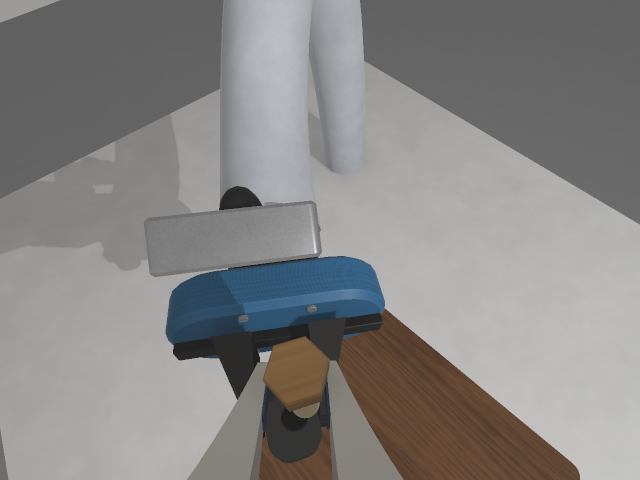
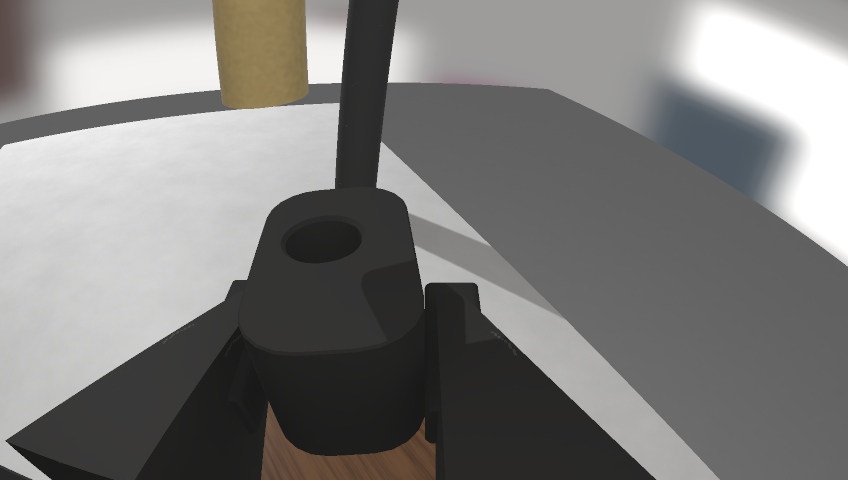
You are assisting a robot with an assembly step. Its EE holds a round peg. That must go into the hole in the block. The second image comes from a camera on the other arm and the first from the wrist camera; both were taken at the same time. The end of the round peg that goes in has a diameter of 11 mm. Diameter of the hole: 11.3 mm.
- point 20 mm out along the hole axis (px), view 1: x=292, y=407
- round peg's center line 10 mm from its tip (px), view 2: x=259, y=16
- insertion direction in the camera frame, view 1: [-0.04, 0.57, 0.82]
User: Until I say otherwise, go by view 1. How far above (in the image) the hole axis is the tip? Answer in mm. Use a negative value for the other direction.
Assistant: +1.5
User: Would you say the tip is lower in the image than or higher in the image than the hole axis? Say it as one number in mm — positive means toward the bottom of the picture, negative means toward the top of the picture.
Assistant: -1.5
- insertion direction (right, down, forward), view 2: [0.01, 0.83, 0.55]
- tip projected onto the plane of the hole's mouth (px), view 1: x=305, y=411
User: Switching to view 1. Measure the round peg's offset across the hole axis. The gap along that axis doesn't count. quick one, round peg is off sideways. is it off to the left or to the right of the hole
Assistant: to the right
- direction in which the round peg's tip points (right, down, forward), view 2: [-0.04, 0.83, 0.56]
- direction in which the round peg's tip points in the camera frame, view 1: [0.01, 0.57, 0.82]
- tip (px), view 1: x=305, y=402
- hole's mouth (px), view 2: x=322, y=237
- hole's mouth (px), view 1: x=294, y=415
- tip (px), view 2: x=265, y=95
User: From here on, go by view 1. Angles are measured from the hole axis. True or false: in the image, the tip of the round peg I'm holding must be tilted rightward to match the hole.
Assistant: False
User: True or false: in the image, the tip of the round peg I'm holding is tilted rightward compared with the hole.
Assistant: True
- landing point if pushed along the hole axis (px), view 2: x=290, y=240
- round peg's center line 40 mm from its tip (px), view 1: x=298, y=376
